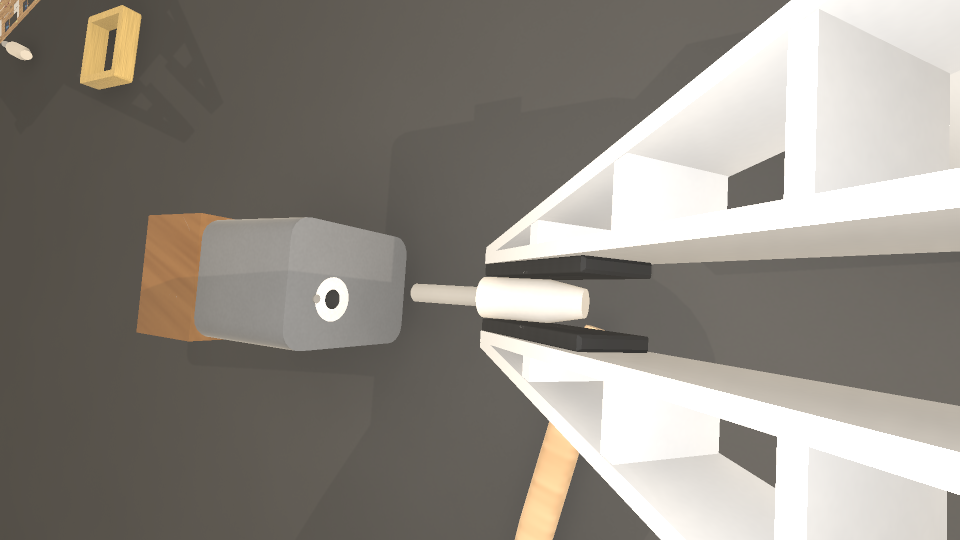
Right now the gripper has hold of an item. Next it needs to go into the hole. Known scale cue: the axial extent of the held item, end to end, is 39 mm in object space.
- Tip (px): (414, 292)
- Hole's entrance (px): (332, 299)
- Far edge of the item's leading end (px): (417, 292)
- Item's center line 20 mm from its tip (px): (493, 297)
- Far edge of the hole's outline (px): (339, 299)
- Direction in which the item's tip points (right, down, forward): [-0.88, -0.03, 0.47]
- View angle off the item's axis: 54 degrees
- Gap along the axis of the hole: 20 mm
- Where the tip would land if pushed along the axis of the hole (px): (346, 288)
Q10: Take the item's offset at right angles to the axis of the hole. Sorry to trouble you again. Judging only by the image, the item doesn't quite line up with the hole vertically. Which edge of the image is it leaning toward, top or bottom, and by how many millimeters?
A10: Top, 3 mm
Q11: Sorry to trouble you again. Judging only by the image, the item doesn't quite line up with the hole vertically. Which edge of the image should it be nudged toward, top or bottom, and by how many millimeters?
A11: Bottom, 3 mm
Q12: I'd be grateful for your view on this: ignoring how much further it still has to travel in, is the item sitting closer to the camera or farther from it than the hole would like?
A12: farther
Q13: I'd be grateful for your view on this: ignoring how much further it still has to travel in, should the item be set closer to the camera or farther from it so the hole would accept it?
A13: closer
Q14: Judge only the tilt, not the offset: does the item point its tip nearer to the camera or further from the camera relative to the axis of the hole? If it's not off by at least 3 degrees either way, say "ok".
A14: ok
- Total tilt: 0 degrees
